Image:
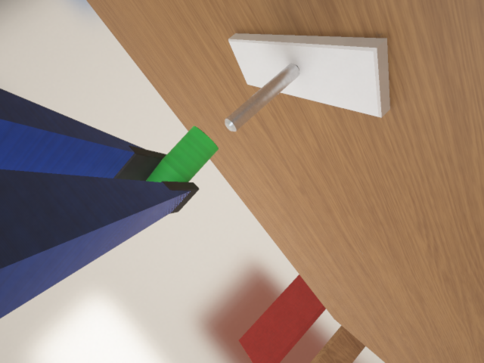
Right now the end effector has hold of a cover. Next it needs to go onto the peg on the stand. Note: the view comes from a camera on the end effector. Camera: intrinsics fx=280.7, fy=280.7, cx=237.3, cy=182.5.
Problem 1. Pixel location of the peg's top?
(228, 127)
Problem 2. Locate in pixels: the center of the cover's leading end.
(206, 137)
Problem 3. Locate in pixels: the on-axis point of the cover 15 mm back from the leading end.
(185, 160)
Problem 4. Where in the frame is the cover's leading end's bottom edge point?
(218, 149)
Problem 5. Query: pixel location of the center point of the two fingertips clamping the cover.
(172, 182)
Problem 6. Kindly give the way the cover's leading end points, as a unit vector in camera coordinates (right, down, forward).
[0.66, -0.74, 0.08]
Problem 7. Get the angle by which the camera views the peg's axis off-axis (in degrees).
72 deg
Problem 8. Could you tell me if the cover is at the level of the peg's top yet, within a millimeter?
no
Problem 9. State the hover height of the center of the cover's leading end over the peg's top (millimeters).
12 mm
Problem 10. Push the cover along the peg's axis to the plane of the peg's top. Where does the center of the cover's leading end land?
(224, 122)
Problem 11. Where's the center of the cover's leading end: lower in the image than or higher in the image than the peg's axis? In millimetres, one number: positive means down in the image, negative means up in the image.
-3
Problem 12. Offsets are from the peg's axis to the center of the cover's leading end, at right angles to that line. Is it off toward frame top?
Yes
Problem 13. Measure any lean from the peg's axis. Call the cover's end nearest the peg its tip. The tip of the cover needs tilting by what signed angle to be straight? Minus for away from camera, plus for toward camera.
-6°
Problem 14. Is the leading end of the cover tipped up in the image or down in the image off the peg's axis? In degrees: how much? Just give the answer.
up, 6 deg
